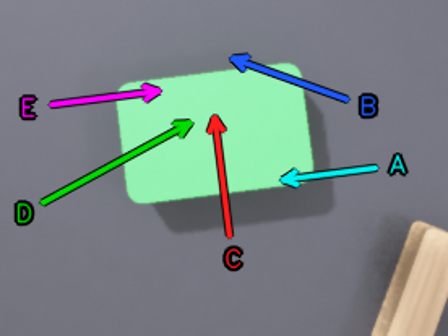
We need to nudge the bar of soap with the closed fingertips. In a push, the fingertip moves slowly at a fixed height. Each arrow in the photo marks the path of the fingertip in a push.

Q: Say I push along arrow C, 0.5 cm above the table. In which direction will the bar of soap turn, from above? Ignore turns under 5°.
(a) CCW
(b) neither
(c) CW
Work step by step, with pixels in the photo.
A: The push goes from [229, 235] to [214, 117].
In the photo, it goes mostly up.
The center of mass is at [215, 132].
The push's line passes through the center of mass.
Pushing up, through the center of mass, slides it with almost no turn.
Answer: b
